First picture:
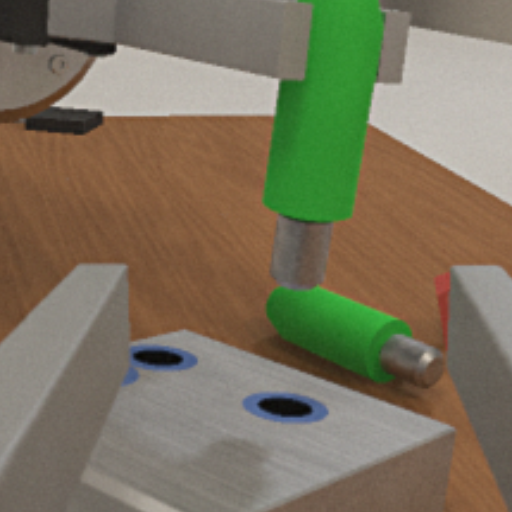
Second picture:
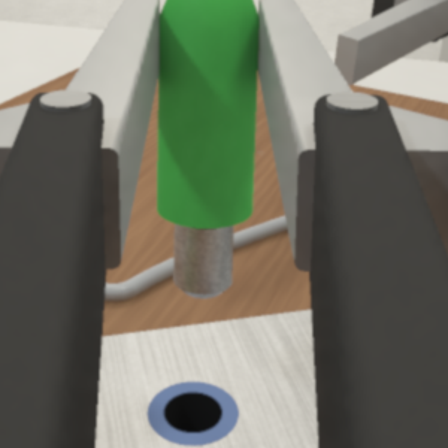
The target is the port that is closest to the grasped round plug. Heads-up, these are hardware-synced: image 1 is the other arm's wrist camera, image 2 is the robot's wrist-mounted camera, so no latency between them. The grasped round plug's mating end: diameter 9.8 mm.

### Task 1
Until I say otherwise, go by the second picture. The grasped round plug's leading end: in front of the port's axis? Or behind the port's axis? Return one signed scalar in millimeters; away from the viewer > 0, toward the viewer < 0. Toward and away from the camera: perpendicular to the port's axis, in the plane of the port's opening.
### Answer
0.6
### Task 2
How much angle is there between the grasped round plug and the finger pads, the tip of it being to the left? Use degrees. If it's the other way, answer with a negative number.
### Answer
1.1
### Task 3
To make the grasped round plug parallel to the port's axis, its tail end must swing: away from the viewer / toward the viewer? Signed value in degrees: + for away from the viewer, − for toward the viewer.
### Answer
-4.4
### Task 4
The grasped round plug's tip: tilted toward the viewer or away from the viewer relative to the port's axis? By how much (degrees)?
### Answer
Toward, 4.4°
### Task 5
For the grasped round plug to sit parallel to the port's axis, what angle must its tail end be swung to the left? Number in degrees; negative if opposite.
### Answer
1.2
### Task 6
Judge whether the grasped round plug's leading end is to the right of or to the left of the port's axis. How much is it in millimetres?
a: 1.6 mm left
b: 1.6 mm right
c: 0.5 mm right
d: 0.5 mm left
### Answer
b
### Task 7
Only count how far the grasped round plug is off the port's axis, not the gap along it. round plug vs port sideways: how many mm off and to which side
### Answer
1.6 mm, right
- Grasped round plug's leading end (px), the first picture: (295, 283)
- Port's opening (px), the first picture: (285, 407)
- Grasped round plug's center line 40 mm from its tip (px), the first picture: (331, 56)
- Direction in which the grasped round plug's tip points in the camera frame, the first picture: [-0.14, 0.93, 0.34]
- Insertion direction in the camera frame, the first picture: [-0.11, 0.96, 0.28]
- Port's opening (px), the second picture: (193, 412)
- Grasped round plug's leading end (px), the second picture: (202, 288)
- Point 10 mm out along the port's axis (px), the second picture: (193, 362)
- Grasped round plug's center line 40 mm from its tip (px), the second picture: (208, 52)
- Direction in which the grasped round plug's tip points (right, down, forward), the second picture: [-0.02, 0.98, 0.18]
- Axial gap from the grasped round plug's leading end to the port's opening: 23.8 mm
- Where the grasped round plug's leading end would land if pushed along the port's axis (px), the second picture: (202, 409)
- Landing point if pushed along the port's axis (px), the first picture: (280, 409)
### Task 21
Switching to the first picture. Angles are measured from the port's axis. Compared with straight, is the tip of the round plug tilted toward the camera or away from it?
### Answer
The tip is tilted 4.1° away from the camera.
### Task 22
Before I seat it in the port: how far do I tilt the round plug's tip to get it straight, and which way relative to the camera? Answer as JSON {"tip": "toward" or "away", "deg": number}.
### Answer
{"tip": "toward", "deg": 4.1}
